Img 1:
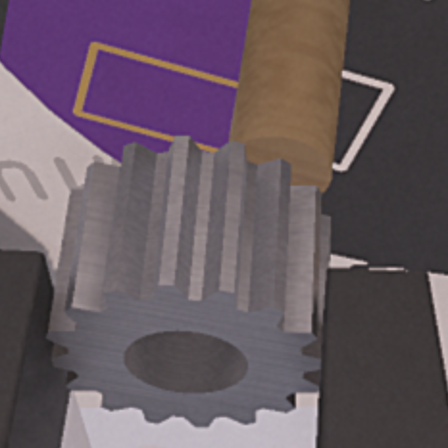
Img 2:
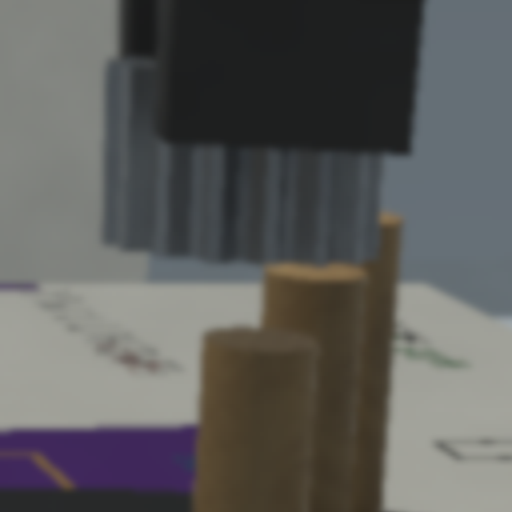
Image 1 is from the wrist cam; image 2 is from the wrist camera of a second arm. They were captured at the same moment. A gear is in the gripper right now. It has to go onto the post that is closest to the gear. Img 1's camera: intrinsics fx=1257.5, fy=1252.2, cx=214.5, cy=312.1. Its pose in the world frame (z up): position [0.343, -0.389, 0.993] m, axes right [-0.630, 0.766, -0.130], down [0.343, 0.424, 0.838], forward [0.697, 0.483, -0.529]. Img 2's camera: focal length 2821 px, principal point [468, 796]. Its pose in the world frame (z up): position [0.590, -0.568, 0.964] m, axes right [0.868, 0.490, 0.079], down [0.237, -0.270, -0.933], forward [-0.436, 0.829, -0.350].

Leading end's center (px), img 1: [199, 221]
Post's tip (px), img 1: [278, 171]
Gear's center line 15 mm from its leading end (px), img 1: [187, 341]
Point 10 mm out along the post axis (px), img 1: [268, 243]
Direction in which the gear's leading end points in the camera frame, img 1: [0.07, -0.84, 0.53]
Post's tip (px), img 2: [259, 338]
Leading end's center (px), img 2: [239, 248]
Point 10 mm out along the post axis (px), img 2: [265, 242]
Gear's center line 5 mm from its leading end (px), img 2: [241, 198]
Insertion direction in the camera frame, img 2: [-0.08, 0.93, 0.35]
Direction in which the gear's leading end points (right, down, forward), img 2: [-0.07, 0.95, 0.29]
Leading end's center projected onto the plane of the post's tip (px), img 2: [234, 353]
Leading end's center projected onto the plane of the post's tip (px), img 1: [212, 145]
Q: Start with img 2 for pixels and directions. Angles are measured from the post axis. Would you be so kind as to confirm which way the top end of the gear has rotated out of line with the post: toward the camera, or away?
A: Away
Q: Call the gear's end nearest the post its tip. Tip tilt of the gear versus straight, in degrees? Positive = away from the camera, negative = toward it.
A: -4°
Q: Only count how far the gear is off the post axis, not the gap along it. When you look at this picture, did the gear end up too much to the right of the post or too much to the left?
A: left
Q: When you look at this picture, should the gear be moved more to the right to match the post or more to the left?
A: right
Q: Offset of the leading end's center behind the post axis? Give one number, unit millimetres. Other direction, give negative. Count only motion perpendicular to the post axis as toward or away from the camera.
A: -7.8
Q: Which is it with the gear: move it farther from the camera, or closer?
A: Move it farther from the camera, 7.8 mm.
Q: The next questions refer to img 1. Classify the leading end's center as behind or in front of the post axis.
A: In front
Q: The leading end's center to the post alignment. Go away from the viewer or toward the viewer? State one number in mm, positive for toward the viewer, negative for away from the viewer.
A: -2.8
